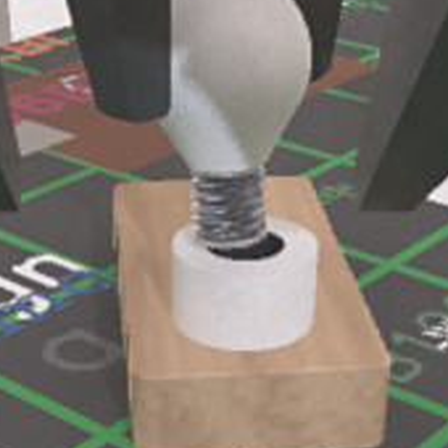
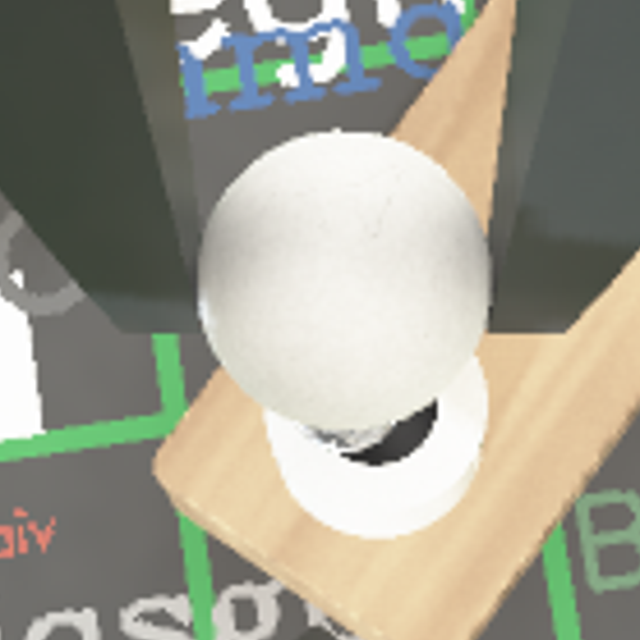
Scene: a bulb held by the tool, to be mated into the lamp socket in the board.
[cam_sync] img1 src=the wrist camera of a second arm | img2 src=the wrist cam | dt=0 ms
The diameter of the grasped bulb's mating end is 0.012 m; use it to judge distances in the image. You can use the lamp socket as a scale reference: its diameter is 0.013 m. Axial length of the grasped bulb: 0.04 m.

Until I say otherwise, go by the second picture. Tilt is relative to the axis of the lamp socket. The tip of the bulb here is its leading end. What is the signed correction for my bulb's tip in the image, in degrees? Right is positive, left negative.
2°
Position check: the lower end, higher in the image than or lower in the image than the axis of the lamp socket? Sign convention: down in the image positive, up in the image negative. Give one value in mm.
0
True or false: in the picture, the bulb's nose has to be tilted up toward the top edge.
True
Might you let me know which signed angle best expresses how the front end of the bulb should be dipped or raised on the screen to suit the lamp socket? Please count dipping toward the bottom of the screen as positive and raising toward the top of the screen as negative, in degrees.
-7°
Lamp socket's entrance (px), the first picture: [244, 243]
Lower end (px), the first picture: [230, 237]
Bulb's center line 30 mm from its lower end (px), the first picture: [221, 40]
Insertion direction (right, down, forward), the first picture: [0.00, 0.83, 0.55]
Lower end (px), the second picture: [344, 400]
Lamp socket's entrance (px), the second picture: [375, 405]
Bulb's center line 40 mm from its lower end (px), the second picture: [344, 214]
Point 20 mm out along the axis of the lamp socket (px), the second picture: [371, 349]
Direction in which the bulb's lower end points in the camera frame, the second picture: [0.00, 0.24, 0.97]
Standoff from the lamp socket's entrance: 2 mm
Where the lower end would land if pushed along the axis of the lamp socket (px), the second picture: [345, 405]
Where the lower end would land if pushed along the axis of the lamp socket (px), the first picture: [230, 249]
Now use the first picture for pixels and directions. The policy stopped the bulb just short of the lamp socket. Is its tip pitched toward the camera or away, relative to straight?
Its tip is pitched toward the camera.
